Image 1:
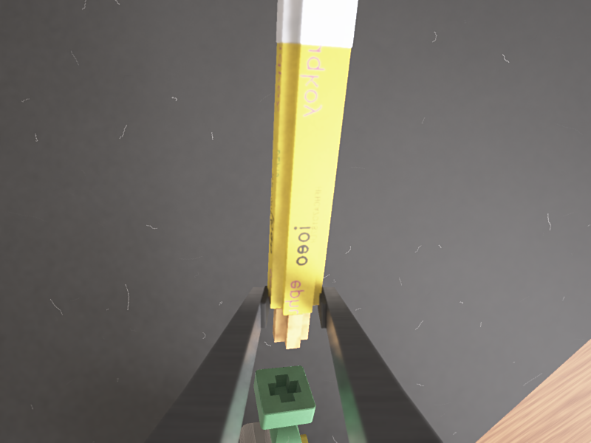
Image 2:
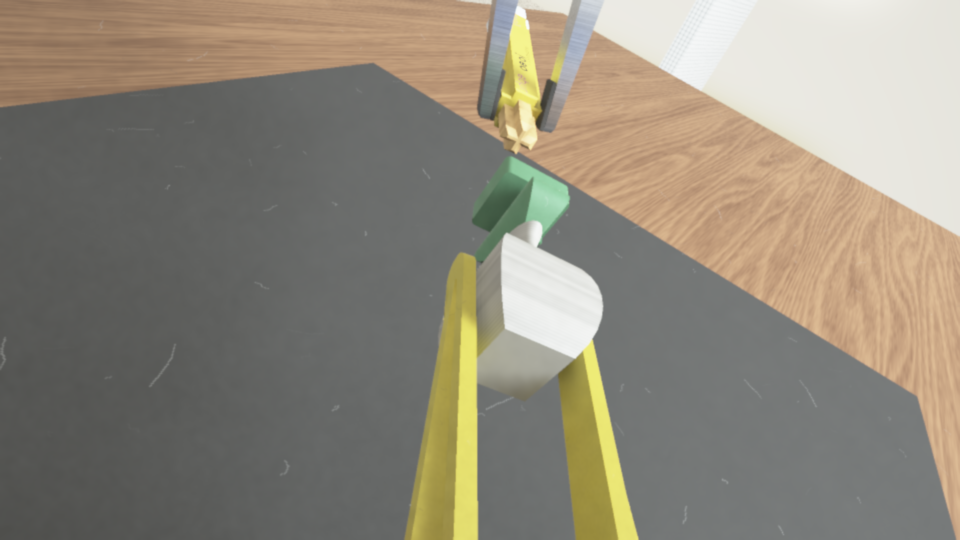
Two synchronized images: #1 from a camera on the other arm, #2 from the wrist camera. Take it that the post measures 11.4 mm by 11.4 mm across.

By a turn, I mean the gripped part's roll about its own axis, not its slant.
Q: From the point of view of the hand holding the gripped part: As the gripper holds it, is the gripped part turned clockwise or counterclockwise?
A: clockwise
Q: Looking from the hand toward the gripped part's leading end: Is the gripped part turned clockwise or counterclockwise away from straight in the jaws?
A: clockwise
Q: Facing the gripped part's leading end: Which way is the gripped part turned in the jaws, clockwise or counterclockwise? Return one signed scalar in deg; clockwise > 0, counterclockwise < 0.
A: -3.4
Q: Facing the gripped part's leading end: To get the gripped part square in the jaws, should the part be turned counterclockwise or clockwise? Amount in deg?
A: clockwise, 3.4°
